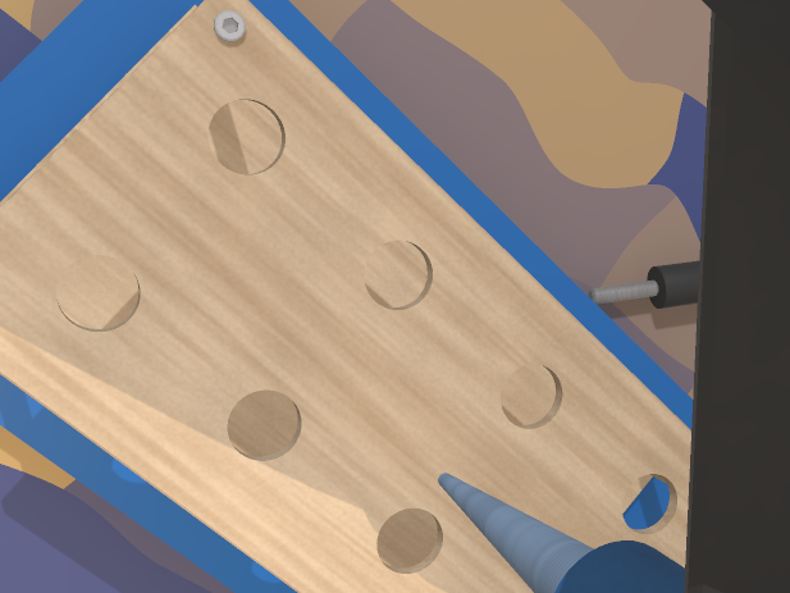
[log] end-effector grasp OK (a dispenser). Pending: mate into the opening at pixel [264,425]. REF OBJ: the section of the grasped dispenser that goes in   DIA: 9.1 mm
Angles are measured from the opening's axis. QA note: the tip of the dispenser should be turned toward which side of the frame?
Right
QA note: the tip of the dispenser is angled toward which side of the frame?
Left
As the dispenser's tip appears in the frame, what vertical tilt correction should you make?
Tip tilted down
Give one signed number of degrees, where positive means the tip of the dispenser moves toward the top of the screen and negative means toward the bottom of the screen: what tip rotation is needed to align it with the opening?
-3
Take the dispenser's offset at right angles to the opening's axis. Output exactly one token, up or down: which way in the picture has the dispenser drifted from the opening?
up
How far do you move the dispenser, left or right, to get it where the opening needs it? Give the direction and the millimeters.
11.9 mm left
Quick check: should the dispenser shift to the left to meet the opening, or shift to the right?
It should shift to the left.
